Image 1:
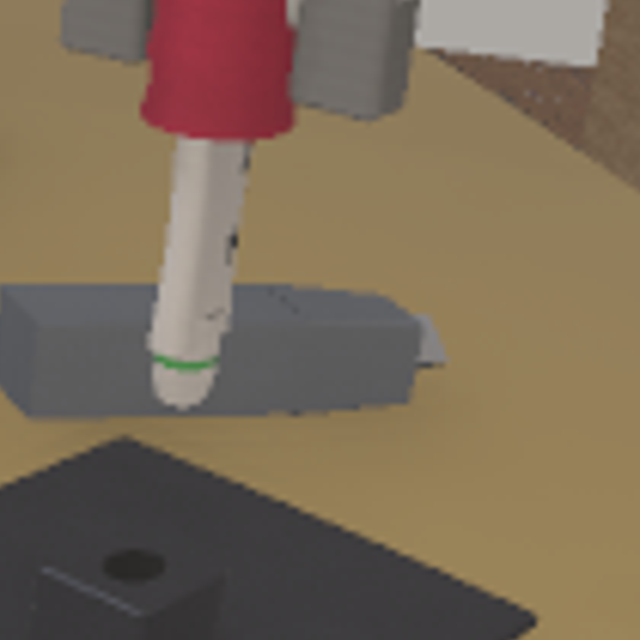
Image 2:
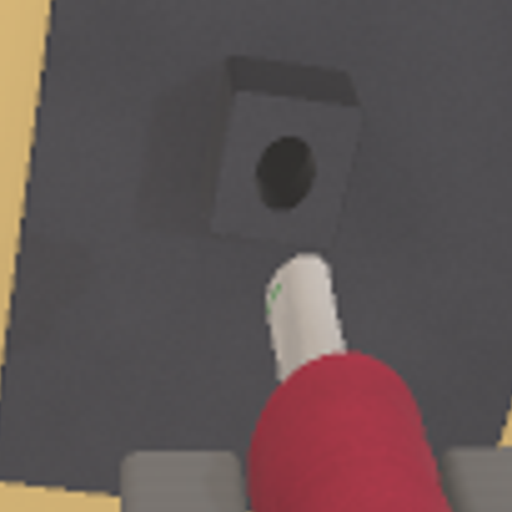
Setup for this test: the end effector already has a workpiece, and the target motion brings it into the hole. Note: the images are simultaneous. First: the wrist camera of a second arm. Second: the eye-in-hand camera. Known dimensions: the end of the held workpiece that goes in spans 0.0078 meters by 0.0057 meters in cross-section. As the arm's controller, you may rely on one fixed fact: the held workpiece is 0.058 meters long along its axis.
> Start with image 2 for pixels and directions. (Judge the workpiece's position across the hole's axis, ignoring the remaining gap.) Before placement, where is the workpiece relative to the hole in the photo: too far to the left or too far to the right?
It's too far to the left.

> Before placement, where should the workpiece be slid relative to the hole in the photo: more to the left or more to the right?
It should be slid more to the right.

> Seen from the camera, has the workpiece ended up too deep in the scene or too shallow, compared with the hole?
Too deep

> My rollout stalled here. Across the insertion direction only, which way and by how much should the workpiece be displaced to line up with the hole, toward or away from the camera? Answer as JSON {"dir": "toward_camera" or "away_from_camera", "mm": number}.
{"dir": "toward_camera", "mm": 3.1}

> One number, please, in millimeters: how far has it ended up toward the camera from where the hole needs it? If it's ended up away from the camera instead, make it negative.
-3.1 mm

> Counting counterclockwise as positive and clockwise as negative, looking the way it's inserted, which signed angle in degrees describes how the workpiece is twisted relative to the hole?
9°

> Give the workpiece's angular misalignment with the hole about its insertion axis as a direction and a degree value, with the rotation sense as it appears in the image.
anticlockwise 9 deg

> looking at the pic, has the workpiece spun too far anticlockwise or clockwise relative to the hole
anticlockwise
